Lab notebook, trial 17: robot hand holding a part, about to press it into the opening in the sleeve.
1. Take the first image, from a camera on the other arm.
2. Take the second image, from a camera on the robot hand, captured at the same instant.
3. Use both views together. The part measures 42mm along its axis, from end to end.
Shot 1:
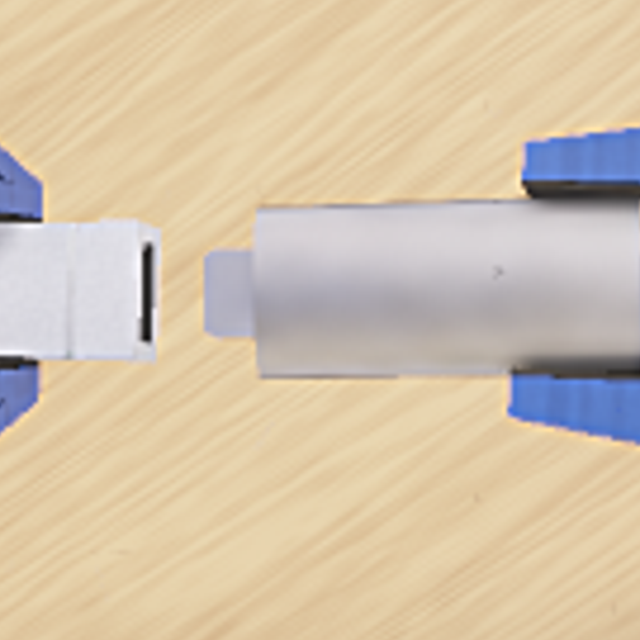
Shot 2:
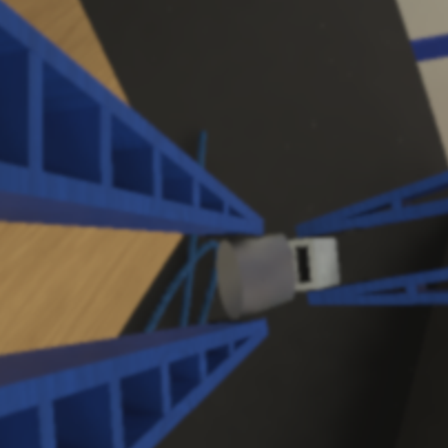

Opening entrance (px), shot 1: [147, 292]
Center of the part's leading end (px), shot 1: [207, 294]
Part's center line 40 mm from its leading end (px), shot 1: [617, 284]
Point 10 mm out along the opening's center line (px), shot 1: [245, 293]
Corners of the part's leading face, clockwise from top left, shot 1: [204, 255], [209, 257], [210, 333], [204, 332]
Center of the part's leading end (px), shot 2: [291, 265]
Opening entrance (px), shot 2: [303, 264]
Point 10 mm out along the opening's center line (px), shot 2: [292, 265]
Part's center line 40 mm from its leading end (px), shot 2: [234, 279]
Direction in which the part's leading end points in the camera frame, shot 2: [0.28, -0.11, 0.95]
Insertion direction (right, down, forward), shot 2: [0.27, -0.07, 0.96]
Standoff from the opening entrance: 6 mm
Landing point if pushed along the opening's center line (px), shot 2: [297, 265]
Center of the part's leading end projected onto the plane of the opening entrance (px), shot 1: [153, 294]
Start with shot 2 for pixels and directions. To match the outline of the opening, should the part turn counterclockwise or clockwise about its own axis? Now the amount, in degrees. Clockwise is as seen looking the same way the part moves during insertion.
Clockwise, 2 degrees
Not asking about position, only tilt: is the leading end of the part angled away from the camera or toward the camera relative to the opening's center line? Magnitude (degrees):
Toward, 1 degree
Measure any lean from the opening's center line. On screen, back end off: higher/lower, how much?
Lower, 2°
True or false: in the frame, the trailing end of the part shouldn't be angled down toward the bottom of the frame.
True
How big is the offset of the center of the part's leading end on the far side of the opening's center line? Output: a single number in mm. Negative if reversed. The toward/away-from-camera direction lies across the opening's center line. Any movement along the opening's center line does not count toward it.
2
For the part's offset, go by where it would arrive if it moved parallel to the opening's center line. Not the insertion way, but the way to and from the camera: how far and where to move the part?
2 mm closer to the camera
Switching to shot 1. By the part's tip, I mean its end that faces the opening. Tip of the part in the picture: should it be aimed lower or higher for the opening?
higher
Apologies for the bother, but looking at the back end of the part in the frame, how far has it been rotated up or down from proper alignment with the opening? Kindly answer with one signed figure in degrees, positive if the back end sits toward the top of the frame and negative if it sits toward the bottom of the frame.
+2°
